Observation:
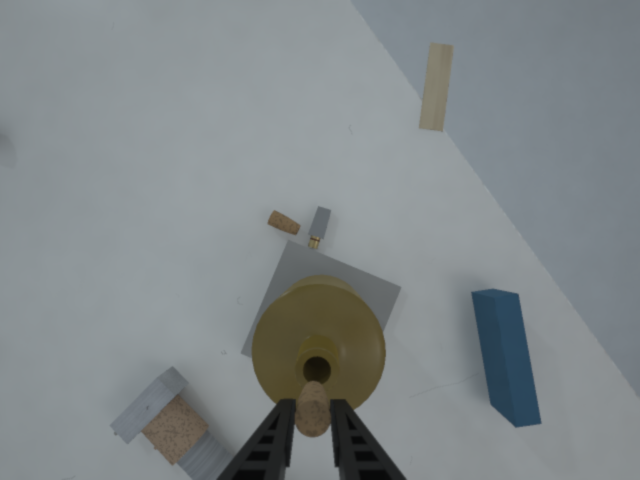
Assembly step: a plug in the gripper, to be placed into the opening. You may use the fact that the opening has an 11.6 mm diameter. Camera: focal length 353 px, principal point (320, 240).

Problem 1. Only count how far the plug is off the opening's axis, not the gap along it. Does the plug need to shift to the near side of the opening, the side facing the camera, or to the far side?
near
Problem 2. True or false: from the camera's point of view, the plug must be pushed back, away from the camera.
False
